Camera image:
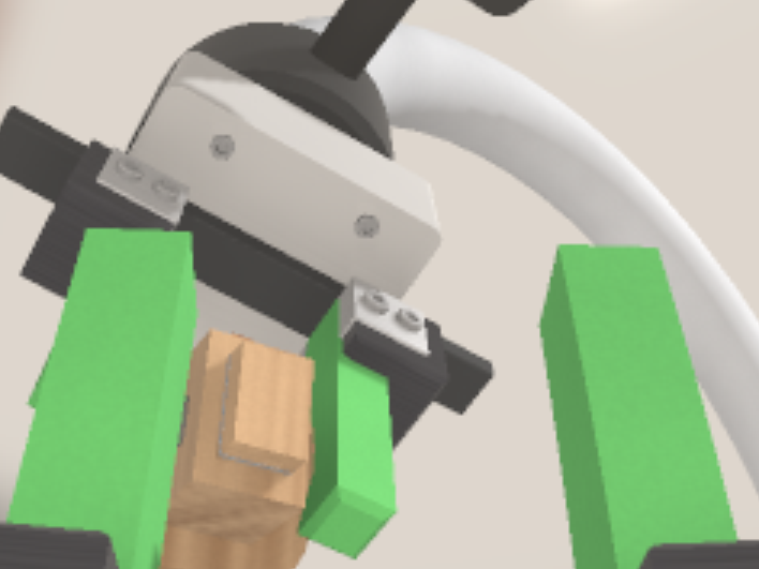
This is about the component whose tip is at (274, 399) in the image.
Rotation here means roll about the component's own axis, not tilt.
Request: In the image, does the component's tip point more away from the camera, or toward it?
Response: toward
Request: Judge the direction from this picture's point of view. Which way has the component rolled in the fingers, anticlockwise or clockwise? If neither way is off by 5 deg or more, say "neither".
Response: anticlockwise
